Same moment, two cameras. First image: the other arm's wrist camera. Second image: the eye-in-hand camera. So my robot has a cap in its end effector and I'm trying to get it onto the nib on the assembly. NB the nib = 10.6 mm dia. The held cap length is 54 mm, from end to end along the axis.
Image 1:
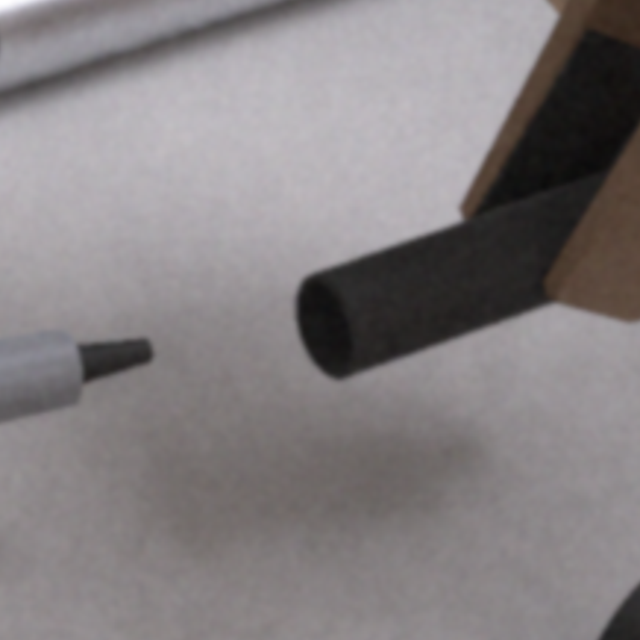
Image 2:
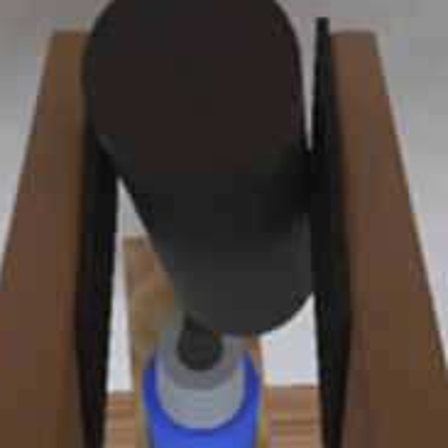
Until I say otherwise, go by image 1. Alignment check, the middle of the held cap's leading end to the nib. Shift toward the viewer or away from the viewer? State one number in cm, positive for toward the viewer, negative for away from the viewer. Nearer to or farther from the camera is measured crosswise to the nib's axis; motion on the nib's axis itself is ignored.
-0.41
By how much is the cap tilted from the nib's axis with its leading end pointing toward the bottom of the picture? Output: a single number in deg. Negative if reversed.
7
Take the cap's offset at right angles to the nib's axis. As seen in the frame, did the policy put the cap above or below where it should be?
Below
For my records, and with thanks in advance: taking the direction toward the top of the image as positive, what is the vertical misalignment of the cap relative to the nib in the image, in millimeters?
-1.6 mm
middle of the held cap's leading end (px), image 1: (324, 327)
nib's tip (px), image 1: (147, 350)
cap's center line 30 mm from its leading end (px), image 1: (525, 256)
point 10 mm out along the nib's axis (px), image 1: (220, 335)
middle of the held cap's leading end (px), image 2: (243, 264)
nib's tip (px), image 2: (199, 320)
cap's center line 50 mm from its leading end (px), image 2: (195, 87)
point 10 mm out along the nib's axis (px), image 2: (198, 291)
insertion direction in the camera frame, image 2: [0.00, 0.39, 0.92]
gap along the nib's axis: 2.19 cm
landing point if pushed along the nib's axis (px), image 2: (240, 330)
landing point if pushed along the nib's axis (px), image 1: (163, 361)
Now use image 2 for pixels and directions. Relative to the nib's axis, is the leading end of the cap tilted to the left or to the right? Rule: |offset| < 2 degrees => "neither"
right
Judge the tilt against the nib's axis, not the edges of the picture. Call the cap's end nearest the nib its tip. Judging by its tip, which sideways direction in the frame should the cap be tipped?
Left
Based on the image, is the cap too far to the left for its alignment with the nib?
No
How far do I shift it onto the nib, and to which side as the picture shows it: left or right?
4.3 mm to the left
